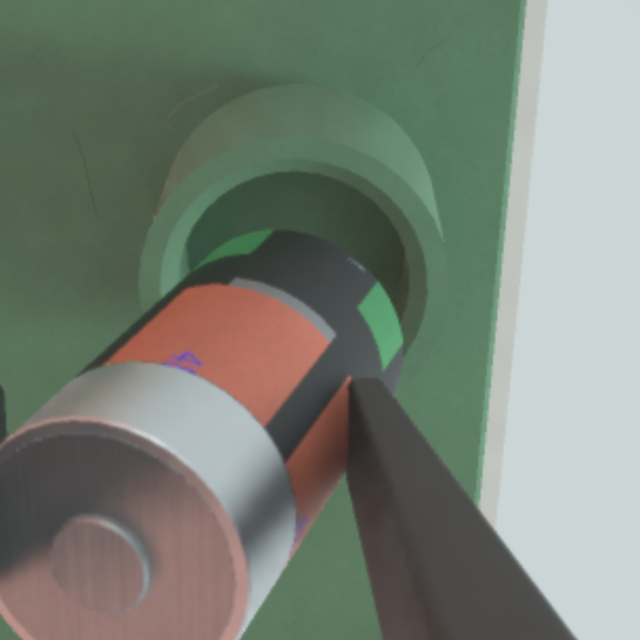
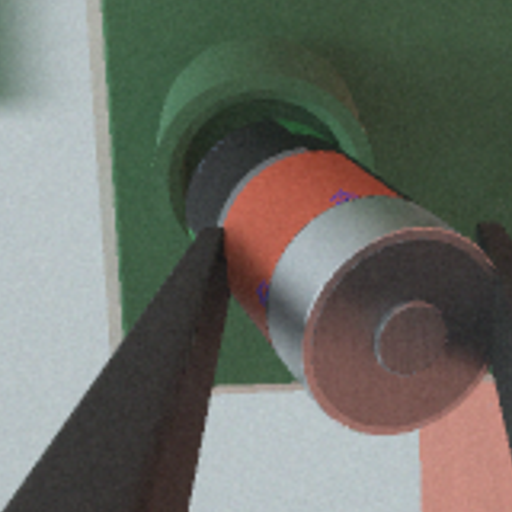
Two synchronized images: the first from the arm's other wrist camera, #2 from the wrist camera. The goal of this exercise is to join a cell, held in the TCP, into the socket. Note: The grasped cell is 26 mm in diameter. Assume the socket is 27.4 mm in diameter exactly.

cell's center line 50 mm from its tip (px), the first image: [103, 560]
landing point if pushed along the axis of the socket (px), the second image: [265, 173]
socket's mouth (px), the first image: [292, 288]
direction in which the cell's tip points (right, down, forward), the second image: [-0.38, -0.30, 0.87]
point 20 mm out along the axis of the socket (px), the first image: [288, 352]
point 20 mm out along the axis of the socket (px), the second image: [269, 229]

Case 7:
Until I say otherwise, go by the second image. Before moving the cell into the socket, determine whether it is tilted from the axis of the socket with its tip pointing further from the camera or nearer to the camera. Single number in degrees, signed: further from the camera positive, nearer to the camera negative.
+0.4

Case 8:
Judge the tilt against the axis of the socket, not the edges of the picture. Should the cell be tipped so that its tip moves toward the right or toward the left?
Its tip should move toward the right.
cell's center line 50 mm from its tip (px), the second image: [407, 335]
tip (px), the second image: [267, 201]
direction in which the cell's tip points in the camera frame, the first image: [0.37, -0.37, 0.85]
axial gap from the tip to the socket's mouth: 13 mm
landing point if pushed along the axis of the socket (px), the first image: [292, 300]

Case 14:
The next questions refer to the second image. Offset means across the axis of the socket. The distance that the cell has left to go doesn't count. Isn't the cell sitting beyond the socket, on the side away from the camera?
No

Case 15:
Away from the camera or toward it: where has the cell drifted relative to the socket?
Toward it
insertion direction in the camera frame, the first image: [0.09, -0.37, 0.93]
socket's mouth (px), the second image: [264, 182]
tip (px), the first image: [289, 340]

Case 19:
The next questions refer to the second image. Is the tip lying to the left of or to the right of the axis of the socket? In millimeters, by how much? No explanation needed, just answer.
0 mm

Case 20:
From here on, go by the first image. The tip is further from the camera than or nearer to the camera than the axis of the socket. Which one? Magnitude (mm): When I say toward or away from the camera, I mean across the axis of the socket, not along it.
further, 2 mm

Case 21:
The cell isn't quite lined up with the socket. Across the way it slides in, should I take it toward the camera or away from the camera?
toward

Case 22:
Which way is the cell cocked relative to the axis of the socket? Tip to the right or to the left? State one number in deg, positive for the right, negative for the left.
+16.5

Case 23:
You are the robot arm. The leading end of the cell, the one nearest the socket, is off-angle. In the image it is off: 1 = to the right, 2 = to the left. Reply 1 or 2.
1

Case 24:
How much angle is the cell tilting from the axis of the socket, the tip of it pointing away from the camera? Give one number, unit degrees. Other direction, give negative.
-2.2
